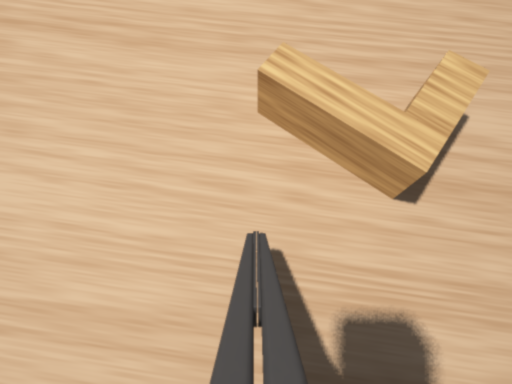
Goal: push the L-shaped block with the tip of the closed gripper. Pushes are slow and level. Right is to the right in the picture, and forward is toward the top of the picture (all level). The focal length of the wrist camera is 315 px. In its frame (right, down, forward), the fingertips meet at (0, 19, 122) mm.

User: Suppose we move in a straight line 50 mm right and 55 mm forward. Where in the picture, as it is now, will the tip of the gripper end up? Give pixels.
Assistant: (368, 118)

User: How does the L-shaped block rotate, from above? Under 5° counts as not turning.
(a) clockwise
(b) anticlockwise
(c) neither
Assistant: c
